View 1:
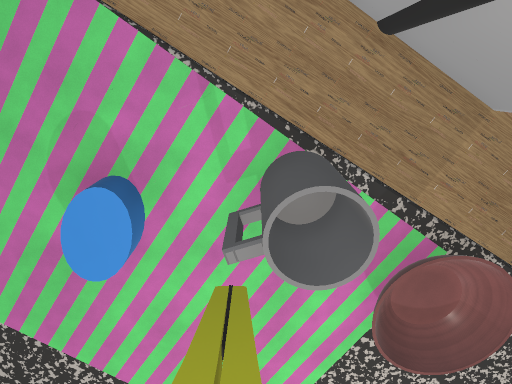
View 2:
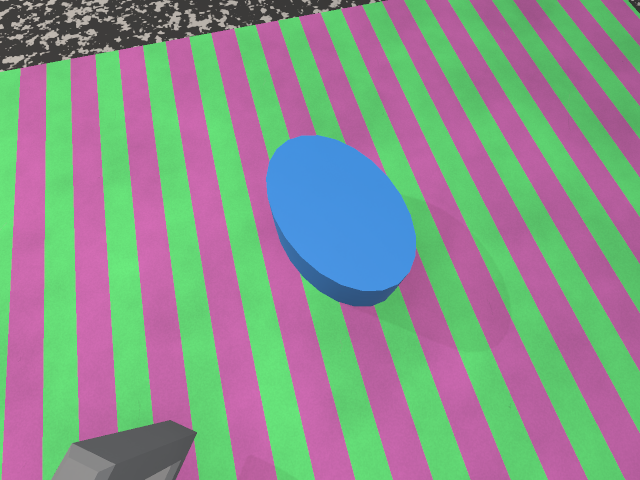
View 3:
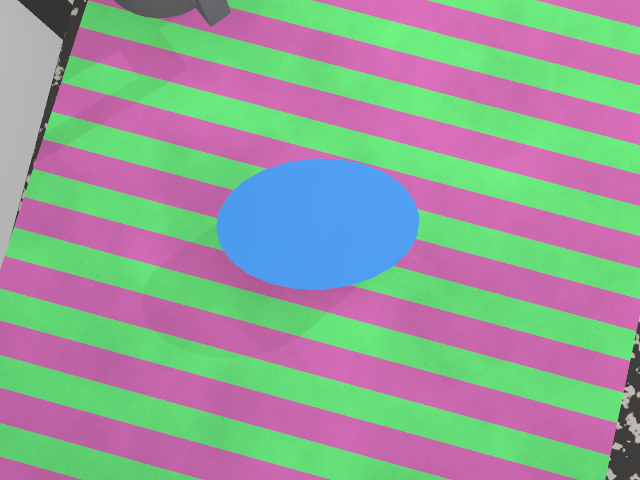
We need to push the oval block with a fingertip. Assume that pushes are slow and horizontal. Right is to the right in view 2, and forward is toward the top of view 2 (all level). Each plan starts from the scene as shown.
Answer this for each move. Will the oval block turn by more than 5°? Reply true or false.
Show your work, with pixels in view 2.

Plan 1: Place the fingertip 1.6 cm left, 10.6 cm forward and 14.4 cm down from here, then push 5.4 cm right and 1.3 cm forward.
Center of mass: [336, 220]
Path: [211, 243] to [317, 220]
Looking along the push, its line passes 0.6 cm left of the center of mass.
Pushing on the left turns it clockwise.
Answer: true

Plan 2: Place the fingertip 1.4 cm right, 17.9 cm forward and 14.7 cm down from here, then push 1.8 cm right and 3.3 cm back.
Center of mass: [336, 220]
Path: [277, 132] to [305, 179]
The line of the push goes through the center of mass.
That leaves almost no lever to turn it.
Answer: false
